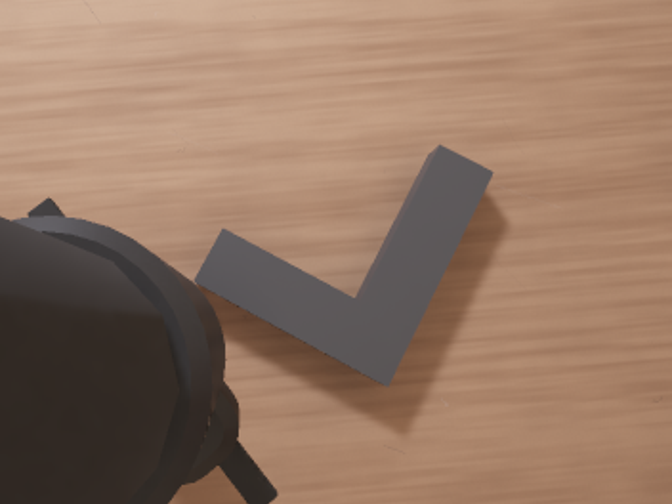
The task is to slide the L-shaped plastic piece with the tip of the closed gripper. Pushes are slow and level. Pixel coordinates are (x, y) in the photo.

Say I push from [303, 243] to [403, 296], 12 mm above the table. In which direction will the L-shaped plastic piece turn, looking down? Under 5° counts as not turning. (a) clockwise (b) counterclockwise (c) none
c
